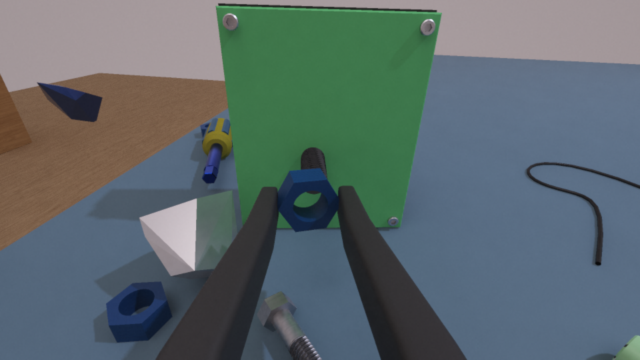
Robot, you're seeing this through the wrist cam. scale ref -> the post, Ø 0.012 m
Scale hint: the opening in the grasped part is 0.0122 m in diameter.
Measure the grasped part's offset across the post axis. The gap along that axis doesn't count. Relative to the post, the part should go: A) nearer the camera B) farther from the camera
B

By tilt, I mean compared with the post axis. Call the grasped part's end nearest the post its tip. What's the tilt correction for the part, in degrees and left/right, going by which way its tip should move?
11.0° right

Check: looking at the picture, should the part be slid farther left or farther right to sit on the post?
Farther right
